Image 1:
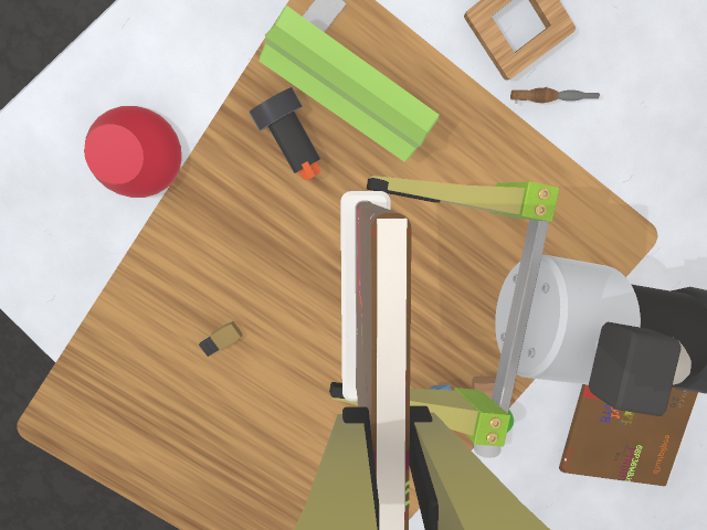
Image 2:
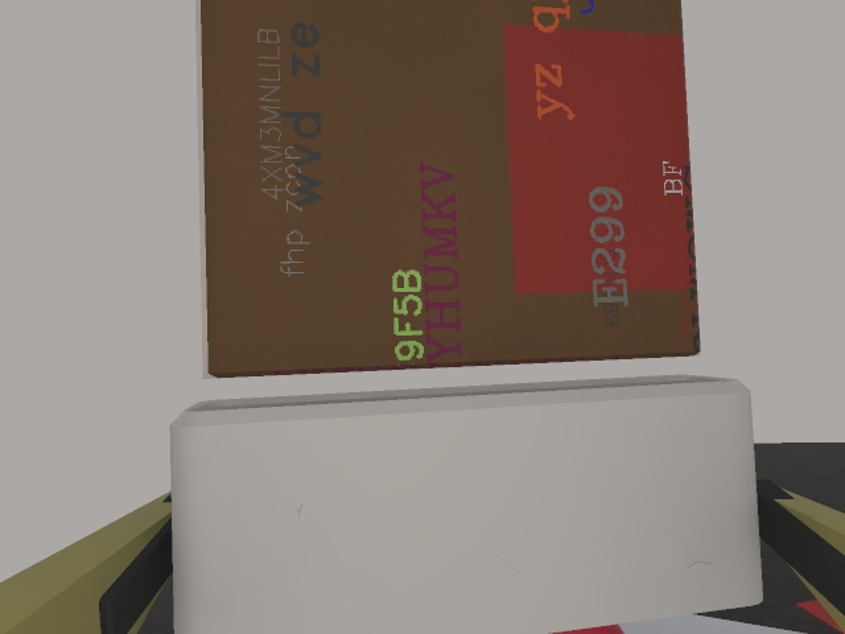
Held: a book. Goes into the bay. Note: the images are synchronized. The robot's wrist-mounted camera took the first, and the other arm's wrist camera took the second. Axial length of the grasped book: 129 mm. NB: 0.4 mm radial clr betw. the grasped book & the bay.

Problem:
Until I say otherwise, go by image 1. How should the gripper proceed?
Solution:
It's lined up and straight, so guide it straight in.
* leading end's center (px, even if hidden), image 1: [364, 302]
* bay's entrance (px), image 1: [364, 300]
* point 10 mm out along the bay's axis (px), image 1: [365, 305]
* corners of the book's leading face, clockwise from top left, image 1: [357, 204], [371, 204], [371, 395], [358, 395]
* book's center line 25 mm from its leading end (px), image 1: [367, 315]
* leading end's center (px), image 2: [469, 365]
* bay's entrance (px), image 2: [471, 389]
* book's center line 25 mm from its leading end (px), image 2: [464, 226]
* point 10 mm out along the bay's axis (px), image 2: [468, 333]
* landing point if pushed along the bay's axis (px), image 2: [470, 389]
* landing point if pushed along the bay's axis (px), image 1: [364, 300]
